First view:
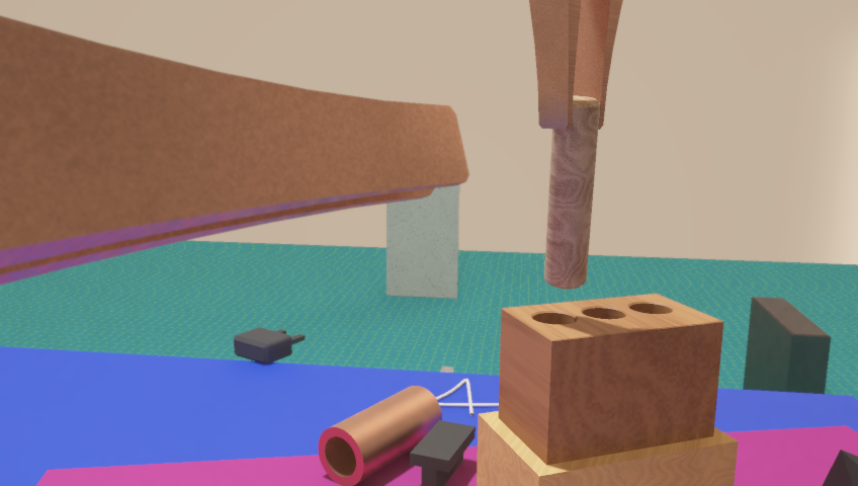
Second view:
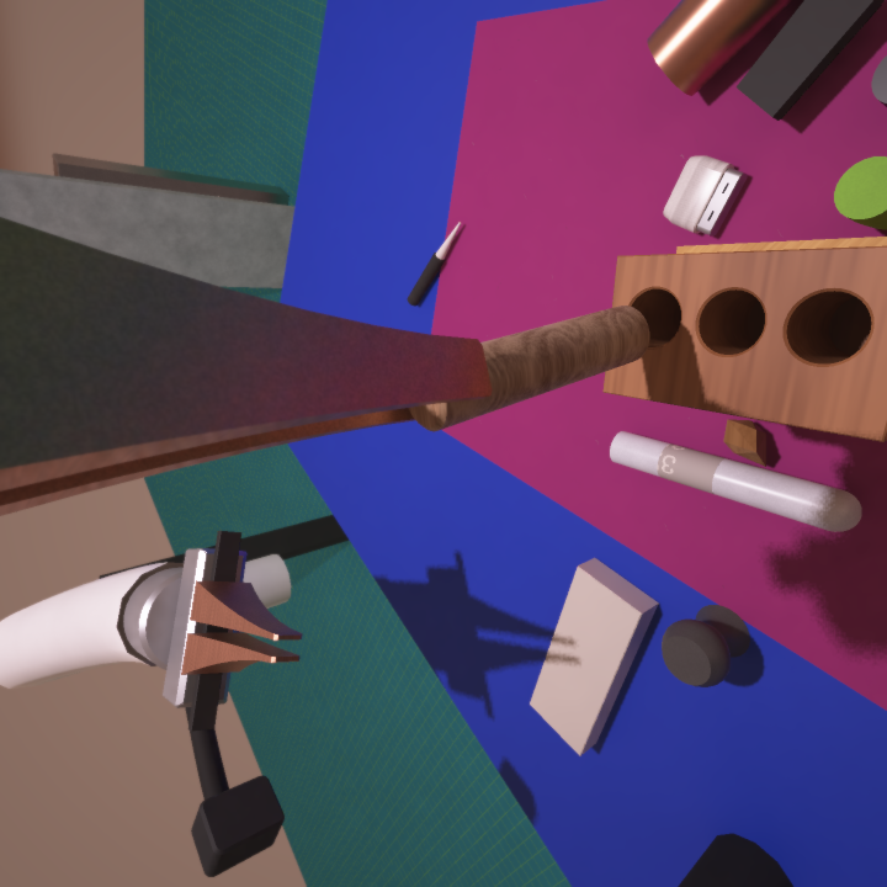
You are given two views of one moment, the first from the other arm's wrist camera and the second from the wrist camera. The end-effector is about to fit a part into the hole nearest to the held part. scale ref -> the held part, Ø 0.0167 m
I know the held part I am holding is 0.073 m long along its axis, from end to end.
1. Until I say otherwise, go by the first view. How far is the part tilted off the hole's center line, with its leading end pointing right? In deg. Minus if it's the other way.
-1
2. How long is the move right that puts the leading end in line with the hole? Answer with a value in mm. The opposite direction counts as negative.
-3.6
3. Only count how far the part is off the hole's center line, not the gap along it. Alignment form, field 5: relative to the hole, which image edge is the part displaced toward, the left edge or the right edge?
Right edge
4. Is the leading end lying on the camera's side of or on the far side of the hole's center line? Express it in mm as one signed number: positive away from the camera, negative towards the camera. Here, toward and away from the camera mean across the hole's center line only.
-2.7
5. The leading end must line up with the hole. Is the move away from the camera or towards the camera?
away
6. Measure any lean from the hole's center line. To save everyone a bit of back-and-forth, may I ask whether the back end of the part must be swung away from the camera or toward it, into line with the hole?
Away
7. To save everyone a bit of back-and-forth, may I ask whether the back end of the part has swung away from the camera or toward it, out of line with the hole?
Toward
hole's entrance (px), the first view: (554, 317)
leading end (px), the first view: (565, 281)
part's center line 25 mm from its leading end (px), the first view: (568, 222)
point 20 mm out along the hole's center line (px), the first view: (556, 269)
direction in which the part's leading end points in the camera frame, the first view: [0.01, 0.93, 0.38]
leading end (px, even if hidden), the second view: (627, 333)
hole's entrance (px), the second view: (652, 318)
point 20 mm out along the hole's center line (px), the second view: (615, 319)
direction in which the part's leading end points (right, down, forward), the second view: [0.81, -0.30, 0.51]
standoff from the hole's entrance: 16.1 mm
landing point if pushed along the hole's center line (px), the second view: (656, 332)
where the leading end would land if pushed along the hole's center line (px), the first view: (563, 319)
